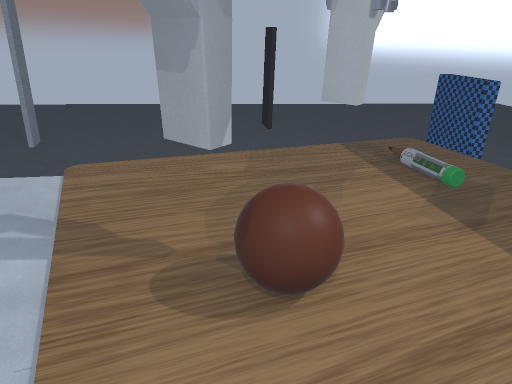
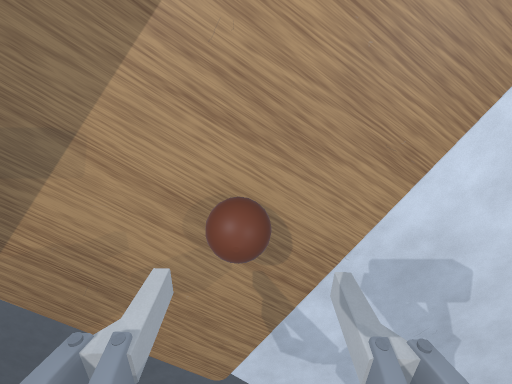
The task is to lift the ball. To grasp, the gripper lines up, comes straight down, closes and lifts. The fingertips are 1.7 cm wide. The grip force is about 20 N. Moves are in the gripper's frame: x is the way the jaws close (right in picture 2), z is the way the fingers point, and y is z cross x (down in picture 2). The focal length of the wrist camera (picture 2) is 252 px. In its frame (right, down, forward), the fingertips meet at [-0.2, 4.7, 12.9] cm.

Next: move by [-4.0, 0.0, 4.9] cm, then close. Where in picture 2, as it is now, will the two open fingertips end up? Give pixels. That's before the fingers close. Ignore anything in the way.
[135, 228] and [254, 230]

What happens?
A finger hits the ball on the way in.

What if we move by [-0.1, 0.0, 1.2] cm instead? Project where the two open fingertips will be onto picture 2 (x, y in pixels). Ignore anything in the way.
[177, 265] and [325, 268]

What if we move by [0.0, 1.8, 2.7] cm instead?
[188, 271] and [316, 274]

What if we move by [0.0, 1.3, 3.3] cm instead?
[189, 259] and [315, 262]
